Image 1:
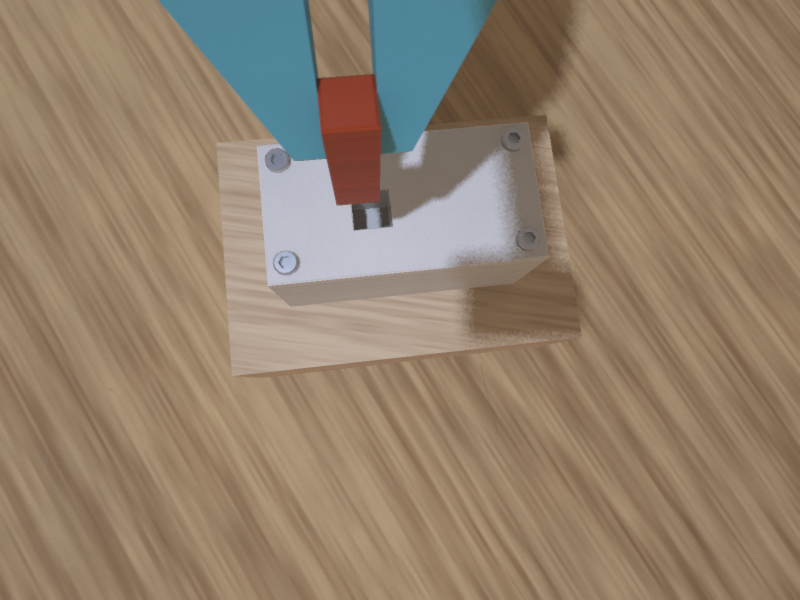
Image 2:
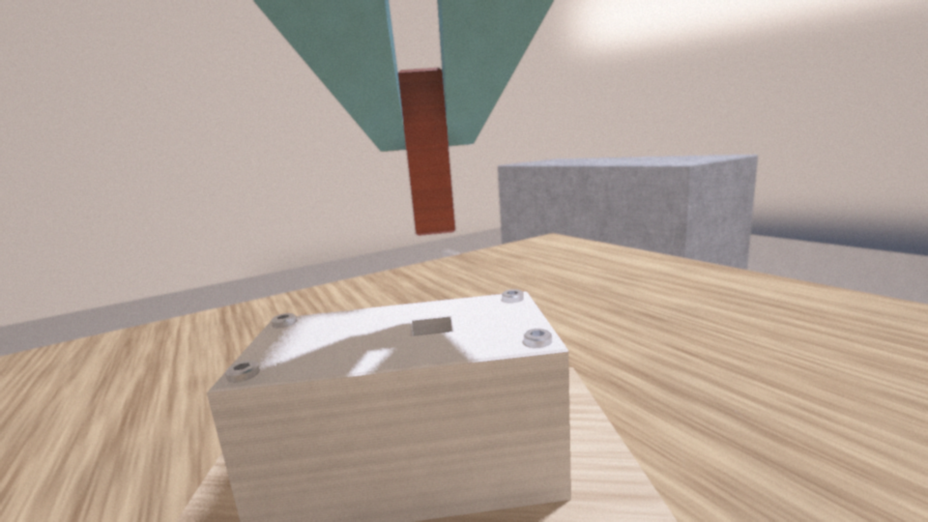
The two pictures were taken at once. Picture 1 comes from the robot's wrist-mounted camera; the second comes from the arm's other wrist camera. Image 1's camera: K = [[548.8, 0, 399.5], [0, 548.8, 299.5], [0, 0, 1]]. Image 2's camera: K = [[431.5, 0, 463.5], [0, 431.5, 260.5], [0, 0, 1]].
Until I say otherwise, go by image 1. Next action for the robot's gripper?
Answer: Shift the gripped insert 0.34 cm right and 0.19 cm to the far side. Then slide it straight in.
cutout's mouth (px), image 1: (371, 209)
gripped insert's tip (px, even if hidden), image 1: (356, 184)
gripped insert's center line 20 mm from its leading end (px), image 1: (352, 147)
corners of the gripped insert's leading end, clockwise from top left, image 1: (336, 168), (372, 165), (376, 200), (339, 203)
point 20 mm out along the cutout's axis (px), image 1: (370, 183)
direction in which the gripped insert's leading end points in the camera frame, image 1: [-0.04, 0.15, 0.99]
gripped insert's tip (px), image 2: (435, 231)
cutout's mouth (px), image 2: (431, 325)
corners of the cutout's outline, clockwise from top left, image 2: (411, 319), (450, 315), (453, 331), (410, 336)
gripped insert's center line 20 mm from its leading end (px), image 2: (427, 149)
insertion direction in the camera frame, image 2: [0.08, 0.96, 0.26]
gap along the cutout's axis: 2.47 cm
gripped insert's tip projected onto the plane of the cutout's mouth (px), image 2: (444, 321)
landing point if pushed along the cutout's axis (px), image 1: (359, 216)

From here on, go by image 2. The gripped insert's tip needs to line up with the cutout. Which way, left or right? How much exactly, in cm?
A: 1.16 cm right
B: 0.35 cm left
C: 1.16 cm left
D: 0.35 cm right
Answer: B

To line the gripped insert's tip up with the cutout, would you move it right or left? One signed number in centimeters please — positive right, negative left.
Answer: -0.35
